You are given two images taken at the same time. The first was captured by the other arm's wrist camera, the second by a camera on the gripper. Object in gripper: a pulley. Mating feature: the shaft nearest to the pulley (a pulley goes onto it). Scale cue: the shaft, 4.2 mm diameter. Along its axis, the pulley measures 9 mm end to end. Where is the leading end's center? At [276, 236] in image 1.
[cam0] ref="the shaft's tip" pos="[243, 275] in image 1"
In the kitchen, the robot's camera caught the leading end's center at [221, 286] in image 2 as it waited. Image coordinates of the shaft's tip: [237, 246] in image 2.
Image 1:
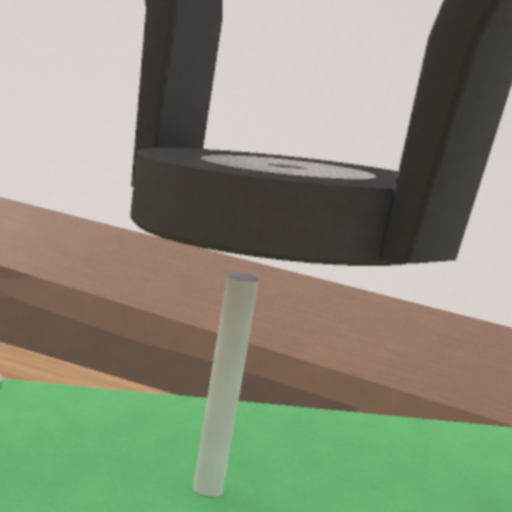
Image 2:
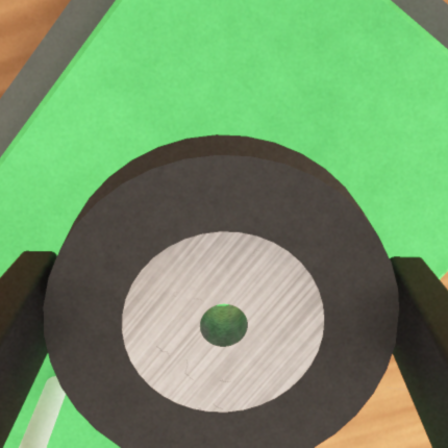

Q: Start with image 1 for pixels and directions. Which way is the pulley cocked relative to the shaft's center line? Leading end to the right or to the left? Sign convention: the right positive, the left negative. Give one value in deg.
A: 1.2
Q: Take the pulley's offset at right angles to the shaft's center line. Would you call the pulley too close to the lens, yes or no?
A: No
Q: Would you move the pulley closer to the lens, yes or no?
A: Yes
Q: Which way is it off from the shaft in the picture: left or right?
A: Right
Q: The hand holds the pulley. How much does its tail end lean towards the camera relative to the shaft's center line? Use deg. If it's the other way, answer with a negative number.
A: -0.9
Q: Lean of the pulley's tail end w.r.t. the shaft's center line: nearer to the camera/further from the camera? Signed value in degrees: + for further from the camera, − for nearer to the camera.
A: 0.9
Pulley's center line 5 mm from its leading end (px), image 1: [282, 198]
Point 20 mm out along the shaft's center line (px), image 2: [241, 327]
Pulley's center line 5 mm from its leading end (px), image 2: [222, 306]
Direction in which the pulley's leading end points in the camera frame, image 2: [-0.05, -0.27, 0.96]
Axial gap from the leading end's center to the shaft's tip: 5.5 mm
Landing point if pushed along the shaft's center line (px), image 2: [221, 266]
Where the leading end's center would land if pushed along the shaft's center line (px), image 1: [269, 277]
